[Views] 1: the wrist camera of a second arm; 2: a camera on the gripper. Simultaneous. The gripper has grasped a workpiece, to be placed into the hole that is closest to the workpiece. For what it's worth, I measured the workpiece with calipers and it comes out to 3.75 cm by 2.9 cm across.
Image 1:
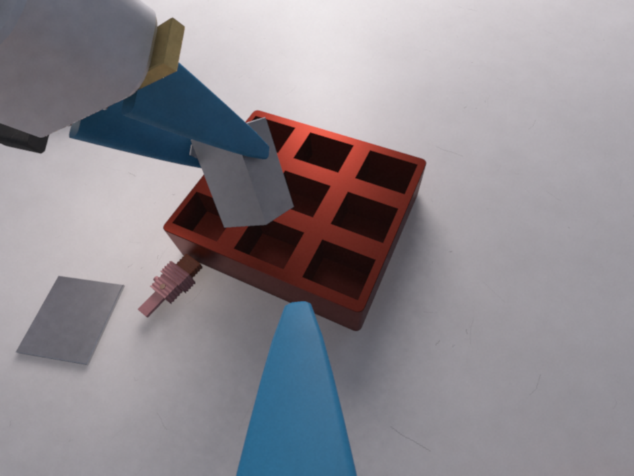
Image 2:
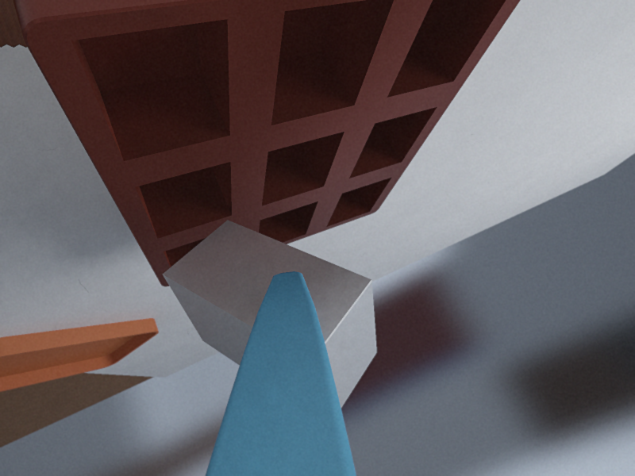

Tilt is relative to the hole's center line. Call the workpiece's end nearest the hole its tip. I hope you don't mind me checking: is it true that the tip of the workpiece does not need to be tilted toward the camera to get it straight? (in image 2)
No
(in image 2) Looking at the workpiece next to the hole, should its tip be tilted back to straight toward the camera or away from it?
Its tip should be tilted back toward the camera.
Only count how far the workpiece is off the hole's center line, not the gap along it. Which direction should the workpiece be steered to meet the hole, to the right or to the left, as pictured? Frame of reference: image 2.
It should be steered to the right.
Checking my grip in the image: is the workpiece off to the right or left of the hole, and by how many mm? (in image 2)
Left, 2.6 mm
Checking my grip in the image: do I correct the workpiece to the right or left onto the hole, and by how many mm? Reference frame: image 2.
Right, 2.6 mm
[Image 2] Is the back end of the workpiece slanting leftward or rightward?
It slants rightward.
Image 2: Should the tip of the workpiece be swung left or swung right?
It should be swung right.
